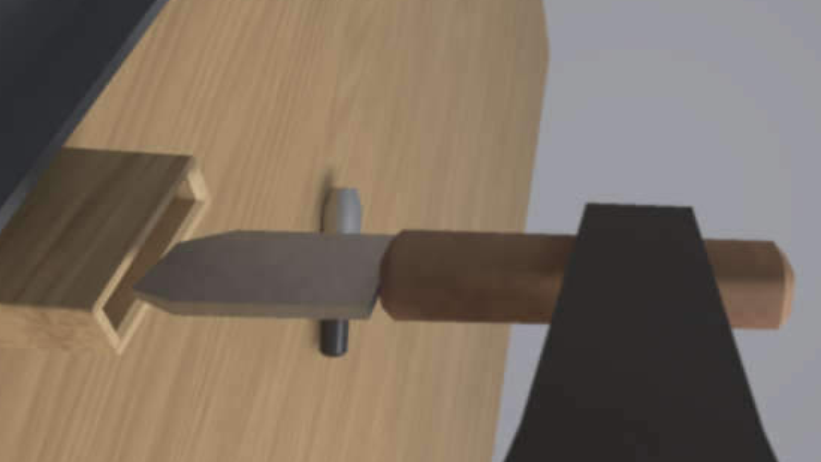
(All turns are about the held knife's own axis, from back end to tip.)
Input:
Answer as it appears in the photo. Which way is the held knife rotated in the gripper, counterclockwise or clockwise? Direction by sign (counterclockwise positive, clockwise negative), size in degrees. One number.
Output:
-13
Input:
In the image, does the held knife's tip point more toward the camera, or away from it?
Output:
away
